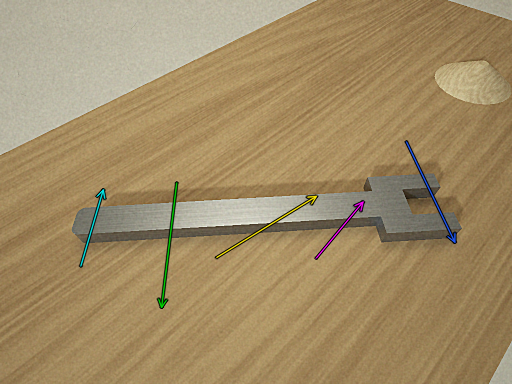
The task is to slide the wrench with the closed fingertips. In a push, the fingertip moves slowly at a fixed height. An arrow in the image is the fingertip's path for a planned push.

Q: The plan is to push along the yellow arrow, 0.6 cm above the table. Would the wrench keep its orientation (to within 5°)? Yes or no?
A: Yes
